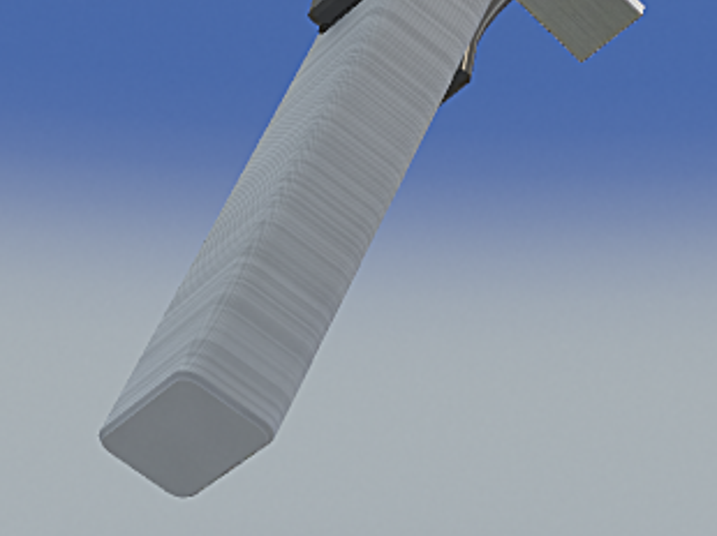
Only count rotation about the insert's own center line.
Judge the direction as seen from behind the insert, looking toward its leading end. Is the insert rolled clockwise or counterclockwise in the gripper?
Clockwise
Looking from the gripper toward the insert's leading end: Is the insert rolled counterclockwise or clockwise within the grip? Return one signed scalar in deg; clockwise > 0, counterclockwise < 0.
7
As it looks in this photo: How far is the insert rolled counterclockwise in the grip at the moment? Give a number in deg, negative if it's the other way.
7
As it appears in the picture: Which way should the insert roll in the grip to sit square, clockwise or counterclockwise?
Clockwise
